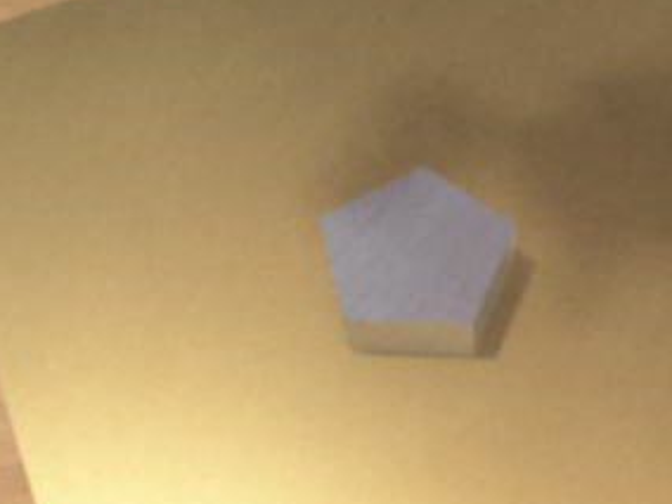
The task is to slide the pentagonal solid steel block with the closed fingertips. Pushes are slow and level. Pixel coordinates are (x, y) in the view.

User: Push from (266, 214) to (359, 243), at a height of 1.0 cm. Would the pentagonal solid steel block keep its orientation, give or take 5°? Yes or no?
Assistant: Yes
